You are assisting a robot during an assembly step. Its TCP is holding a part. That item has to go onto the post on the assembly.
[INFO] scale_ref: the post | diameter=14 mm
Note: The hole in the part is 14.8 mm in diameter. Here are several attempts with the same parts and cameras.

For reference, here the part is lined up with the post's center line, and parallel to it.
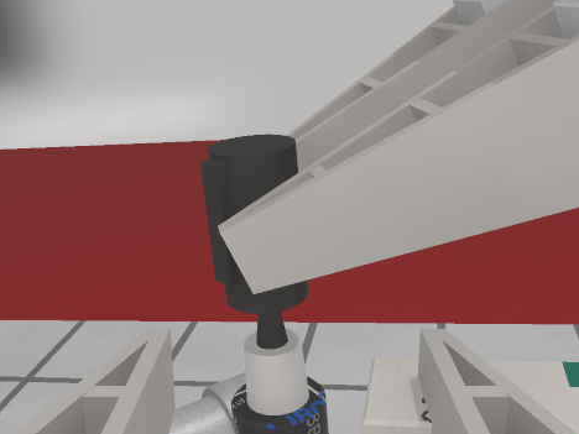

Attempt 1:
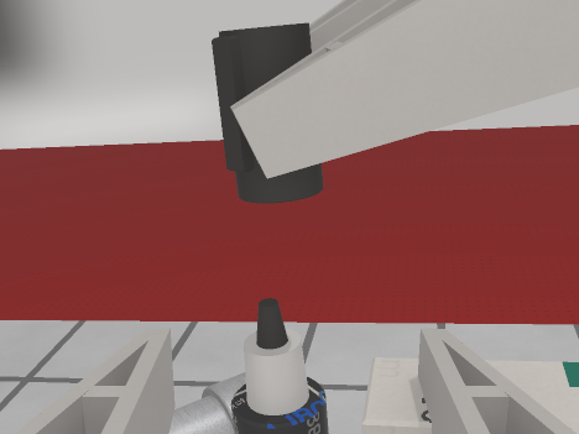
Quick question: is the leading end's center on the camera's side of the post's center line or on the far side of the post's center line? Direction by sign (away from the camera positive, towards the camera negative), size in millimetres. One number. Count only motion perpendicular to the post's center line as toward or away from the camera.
0.5

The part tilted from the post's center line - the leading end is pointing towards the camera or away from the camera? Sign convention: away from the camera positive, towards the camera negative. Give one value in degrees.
-4
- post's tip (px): [268, 302]
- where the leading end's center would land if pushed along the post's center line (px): [290, 299]
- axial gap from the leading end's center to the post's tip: 24.3 mm

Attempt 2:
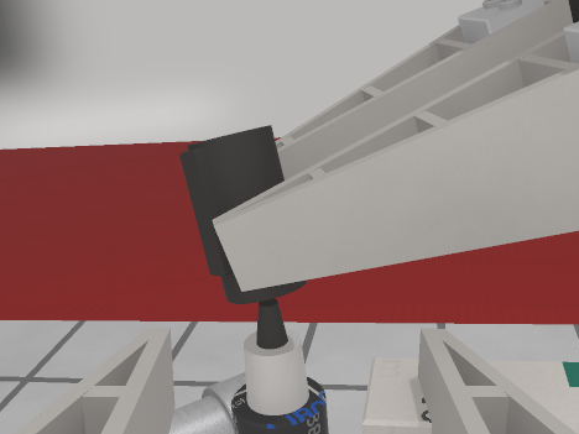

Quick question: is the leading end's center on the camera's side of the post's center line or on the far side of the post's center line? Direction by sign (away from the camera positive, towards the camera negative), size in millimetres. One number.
-2.3

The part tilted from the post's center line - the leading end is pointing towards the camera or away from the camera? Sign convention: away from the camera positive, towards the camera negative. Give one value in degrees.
-11
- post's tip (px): [268, 302]
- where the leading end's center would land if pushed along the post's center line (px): [269, 307]
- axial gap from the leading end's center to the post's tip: 4.0 mm

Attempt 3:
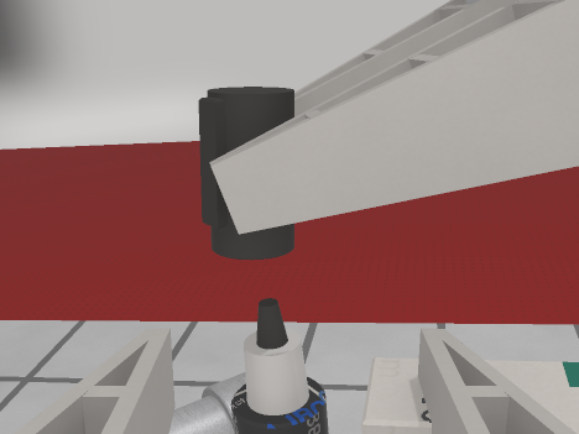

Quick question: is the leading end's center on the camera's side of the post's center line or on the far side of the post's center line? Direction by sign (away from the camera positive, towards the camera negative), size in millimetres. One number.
2.6

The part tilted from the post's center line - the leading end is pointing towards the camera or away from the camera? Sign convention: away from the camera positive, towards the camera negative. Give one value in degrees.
-4
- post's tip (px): [268, 302]
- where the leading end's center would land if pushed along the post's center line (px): [258, 298]
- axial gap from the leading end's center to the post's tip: 12.0 mm

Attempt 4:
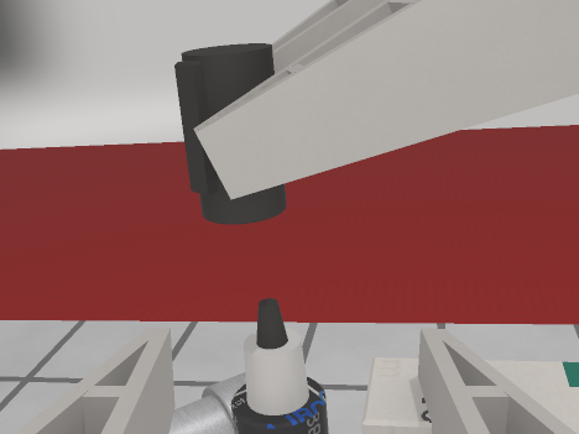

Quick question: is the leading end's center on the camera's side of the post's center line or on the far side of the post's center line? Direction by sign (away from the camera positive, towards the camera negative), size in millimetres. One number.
2.1

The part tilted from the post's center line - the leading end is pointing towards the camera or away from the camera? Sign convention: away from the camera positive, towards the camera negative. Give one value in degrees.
0
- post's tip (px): [268, 302]
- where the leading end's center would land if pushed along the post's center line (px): [254, 299]
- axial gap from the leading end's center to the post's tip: 20.7 mm
